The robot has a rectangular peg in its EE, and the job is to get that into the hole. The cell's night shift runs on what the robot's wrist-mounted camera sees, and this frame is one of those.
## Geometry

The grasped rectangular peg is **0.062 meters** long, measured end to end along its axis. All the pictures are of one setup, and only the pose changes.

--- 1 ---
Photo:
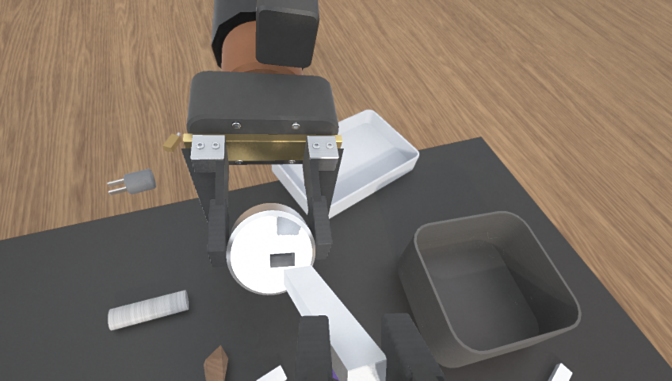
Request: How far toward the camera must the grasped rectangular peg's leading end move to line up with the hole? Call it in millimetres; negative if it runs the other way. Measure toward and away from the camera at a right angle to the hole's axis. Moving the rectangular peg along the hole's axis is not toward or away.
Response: -3.4
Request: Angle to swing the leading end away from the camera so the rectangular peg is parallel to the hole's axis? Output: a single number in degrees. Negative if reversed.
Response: +7
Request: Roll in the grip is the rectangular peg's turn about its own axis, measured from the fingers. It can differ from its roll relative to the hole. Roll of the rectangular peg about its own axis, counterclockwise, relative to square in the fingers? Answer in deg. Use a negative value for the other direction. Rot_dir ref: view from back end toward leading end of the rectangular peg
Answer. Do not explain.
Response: -2
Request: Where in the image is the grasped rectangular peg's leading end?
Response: [297, 274]
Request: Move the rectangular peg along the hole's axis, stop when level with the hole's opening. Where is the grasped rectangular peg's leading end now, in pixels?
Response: [290, 251]
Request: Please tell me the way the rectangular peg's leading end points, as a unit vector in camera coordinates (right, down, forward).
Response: [-0.40, -0.22, 0.89]

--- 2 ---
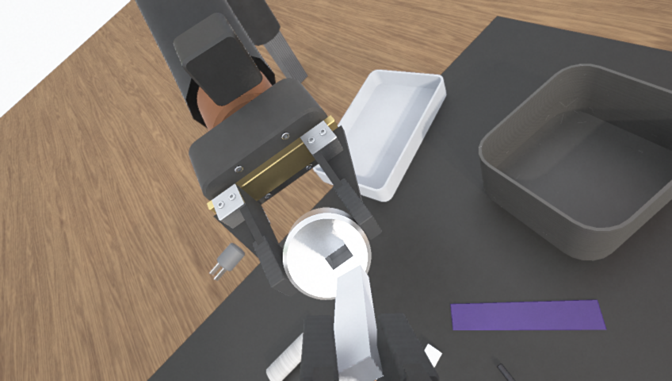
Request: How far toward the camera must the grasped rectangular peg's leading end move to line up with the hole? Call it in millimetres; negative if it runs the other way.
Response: +3.7
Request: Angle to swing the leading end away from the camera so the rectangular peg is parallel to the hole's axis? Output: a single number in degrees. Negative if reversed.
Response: +3
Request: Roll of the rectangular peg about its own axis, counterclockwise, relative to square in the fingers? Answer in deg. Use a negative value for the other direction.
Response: +32
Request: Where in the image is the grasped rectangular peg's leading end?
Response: [352, 277]
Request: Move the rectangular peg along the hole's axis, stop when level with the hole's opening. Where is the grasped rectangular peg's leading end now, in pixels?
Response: [348, 262]
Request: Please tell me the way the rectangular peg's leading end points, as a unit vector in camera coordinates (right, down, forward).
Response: [0.03, -0.17, 0.98]
